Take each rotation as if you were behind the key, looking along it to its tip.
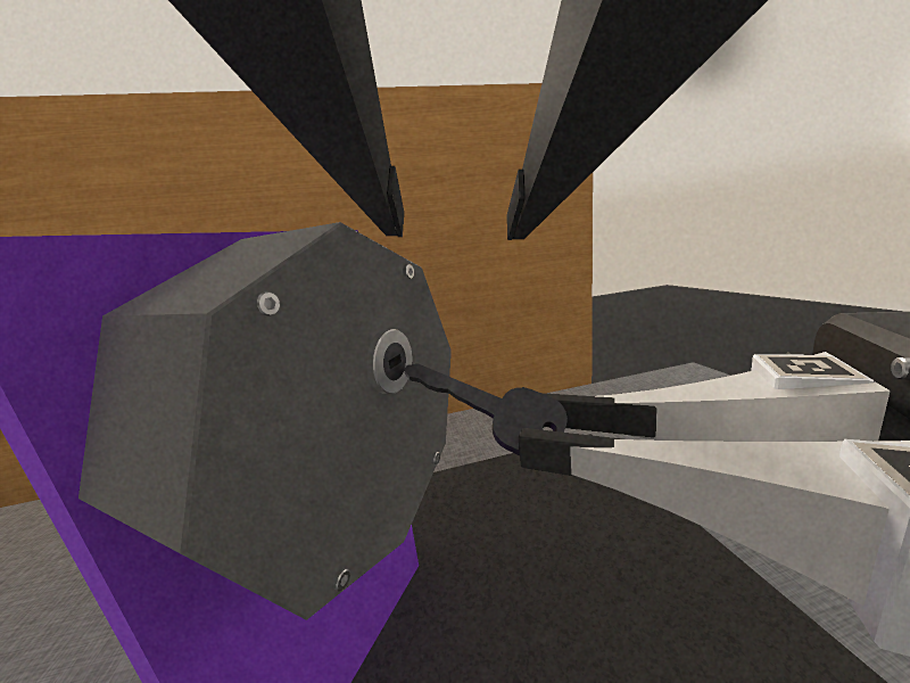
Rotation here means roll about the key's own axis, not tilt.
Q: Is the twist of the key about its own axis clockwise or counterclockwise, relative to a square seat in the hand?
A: Counterclockwise
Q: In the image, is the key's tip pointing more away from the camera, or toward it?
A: Away
